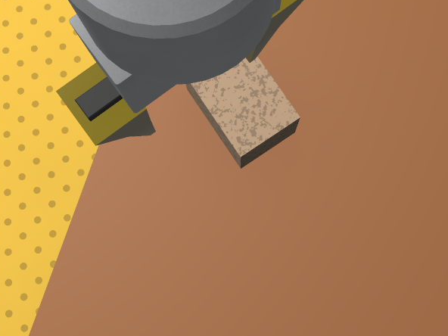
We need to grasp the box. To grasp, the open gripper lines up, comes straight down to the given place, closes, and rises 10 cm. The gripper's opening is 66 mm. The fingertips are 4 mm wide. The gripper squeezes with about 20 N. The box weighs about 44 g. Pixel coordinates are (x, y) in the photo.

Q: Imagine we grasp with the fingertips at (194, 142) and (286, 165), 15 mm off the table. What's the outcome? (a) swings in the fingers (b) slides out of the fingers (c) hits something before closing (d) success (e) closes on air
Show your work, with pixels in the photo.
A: Way in: clear.
The fingers overlap it by 39 mm from their tips.
They meet a corner or a slope.
That's too steep for friction to hold.
Answer: b
